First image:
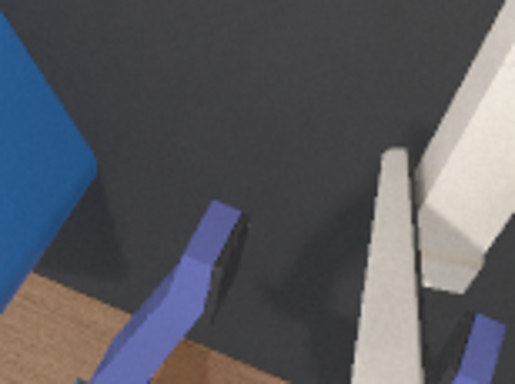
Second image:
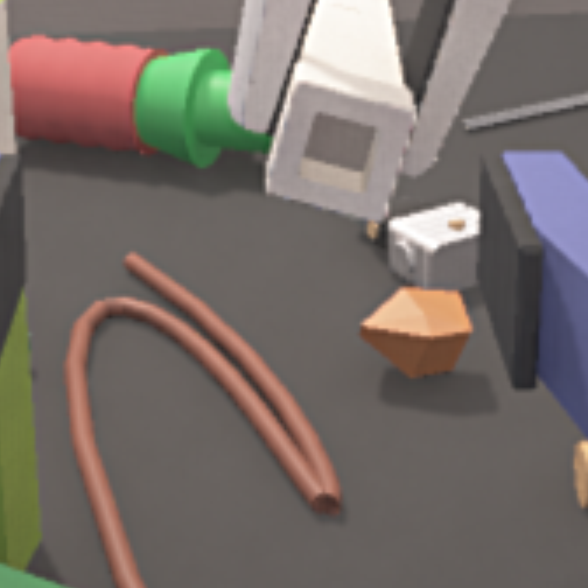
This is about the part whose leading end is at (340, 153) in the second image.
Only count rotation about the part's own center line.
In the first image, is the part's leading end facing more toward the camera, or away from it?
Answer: away

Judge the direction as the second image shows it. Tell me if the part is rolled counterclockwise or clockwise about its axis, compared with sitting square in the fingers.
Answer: counterclockwise
